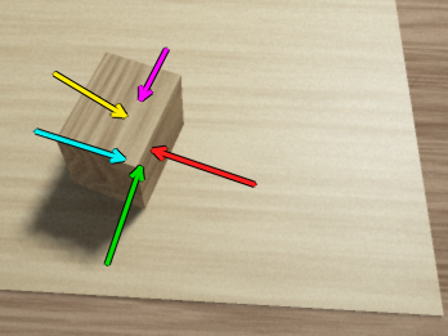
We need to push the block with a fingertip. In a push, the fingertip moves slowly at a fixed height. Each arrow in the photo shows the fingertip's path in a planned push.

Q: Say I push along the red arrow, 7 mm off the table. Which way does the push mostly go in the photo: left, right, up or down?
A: left

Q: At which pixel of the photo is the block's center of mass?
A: (125, 131)

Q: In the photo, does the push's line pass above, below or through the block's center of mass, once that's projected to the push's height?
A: Through it

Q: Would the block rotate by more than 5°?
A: No.
